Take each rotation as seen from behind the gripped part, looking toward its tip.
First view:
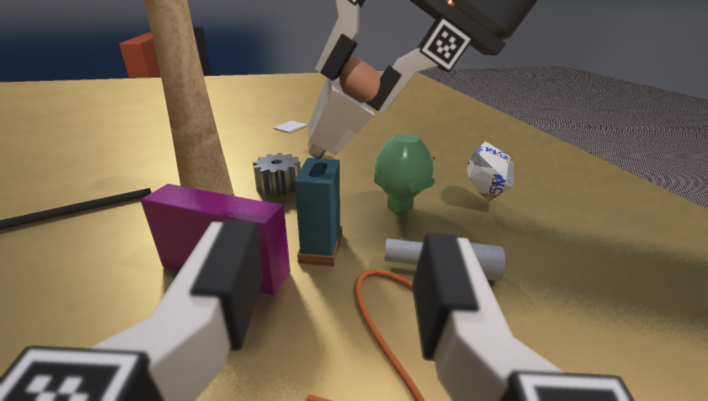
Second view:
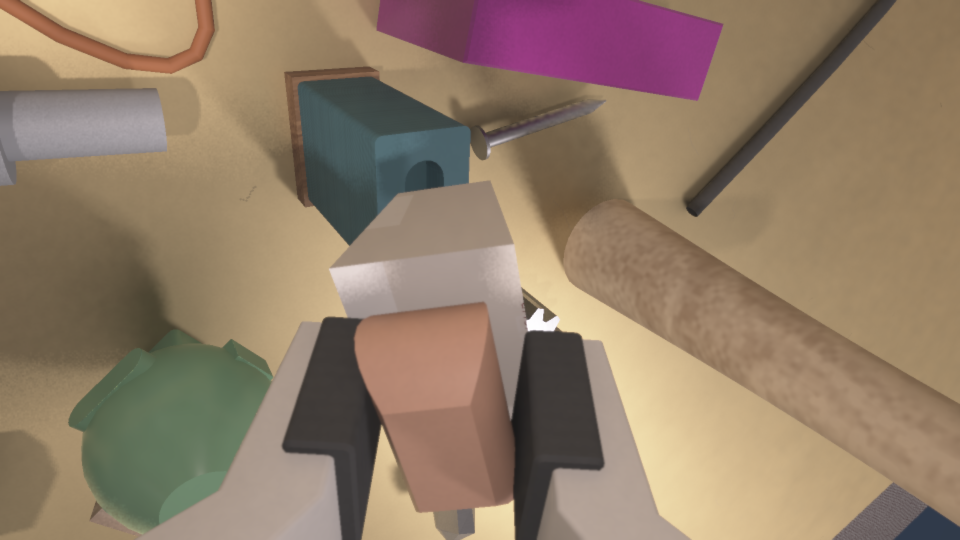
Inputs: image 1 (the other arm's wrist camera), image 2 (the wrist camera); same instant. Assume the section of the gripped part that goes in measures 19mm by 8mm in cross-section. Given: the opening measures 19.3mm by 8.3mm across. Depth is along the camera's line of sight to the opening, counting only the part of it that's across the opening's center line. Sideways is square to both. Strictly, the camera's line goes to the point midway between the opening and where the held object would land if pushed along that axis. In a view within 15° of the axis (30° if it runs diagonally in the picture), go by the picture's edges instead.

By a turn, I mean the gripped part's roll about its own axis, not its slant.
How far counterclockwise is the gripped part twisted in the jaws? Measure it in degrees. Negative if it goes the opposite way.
13.9
